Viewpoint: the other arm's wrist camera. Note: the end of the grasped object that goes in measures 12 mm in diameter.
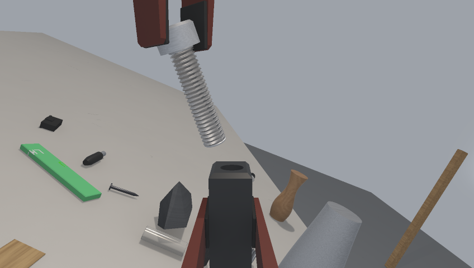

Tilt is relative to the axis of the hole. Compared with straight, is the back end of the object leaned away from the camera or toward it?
Toward the camera
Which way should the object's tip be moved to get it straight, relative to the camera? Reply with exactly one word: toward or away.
toward
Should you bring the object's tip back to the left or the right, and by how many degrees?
The left, 18°
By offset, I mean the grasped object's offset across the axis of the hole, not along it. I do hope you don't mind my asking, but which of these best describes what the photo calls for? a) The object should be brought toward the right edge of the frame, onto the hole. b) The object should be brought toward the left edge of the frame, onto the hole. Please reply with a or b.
a
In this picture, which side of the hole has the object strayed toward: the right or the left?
It has strayed toward the left.
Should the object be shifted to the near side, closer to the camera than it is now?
No
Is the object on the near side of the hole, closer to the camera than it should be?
Yes
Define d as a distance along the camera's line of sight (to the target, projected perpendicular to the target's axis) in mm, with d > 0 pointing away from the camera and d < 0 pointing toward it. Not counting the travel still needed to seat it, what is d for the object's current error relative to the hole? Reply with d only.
-5
